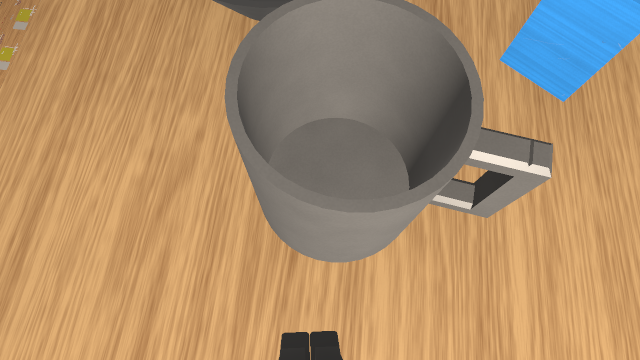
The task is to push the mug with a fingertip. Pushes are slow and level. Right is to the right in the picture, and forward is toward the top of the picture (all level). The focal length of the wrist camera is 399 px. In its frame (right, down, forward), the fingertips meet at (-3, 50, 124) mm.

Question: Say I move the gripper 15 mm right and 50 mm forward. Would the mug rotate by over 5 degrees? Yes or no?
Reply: No

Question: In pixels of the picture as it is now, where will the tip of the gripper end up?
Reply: (354, 190)
